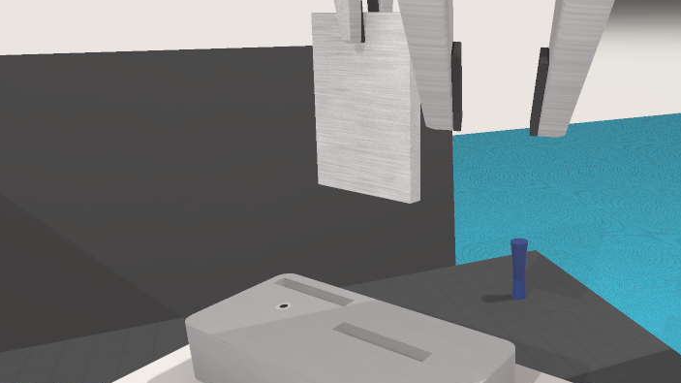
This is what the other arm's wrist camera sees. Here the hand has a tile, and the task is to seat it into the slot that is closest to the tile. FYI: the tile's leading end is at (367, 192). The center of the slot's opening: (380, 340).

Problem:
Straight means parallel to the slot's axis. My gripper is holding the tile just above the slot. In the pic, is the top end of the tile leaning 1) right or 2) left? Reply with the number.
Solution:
1

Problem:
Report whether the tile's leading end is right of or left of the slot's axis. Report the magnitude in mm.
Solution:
1 mm left

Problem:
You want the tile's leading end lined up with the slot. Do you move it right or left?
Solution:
right

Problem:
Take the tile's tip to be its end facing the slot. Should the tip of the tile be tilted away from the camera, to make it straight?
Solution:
Yes

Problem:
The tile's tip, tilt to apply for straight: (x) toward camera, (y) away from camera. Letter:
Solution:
y

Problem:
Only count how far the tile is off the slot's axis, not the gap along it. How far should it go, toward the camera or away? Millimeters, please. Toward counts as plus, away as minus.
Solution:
-1 mm

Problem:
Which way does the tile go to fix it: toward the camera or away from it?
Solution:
Away from the camera, 1 mm.

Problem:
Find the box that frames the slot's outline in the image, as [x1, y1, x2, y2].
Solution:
[331, 321, 433, 362]

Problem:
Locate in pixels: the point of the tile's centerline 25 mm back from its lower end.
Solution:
(365, 134)

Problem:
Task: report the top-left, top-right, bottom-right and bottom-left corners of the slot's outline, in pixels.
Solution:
(331, 329), (343, 321), (433, 353), (421, 362)

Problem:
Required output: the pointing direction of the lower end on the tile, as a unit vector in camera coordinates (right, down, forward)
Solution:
[-0.03, 0.97, 0.24]

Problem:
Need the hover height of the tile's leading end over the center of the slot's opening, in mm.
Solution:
74

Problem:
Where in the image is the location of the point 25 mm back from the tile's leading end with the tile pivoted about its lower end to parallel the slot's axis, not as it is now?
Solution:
(363, 135)

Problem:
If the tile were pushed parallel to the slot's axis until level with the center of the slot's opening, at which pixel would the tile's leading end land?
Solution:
(378, 342)
